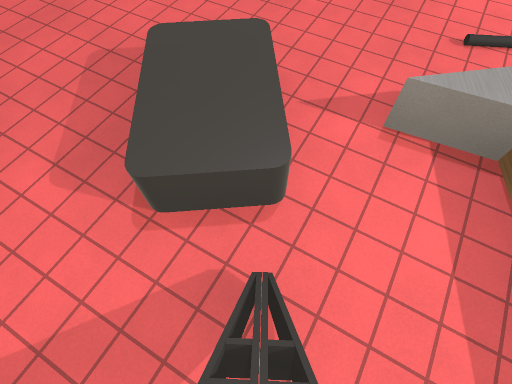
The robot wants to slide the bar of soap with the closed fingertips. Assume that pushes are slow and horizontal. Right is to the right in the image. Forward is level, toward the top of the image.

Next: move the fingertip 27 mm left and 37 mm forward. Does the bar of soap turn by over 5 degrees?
Yes.

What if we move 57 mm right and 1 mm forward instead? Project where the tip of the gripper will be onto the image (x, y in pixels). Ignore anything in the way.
(437, 280)

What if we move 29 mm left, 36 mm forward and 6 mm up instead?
(180, 182)

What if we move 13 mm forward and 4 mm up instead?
(261, 242)

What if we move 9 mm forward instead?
(261, 258)
